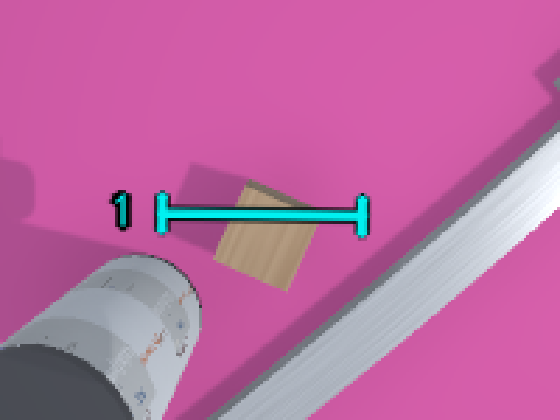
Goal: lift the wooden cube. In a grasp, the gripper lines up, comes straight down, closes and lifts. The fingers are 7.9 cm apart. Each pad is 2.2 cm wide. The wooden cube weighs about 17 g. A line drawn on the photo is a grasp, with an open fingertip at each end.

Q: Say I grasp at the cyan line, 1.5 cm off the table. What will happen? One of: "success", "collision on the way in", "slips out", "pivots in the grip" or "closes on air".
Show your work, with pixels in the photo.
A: Open fingertips: (162, 213) and (362, 216)
Way in: clear.
The fingers overlap it by 1.5 cm from their tips.
Width at the pads: 3.4 cm
Once gripped, the pads press on it about 10° from head-on.
Weight: about 17 g
Center of mass: (267, 233), 0.8 cm horizontally from the middle of where it's gripped
The pads can hold that.
Answer: success
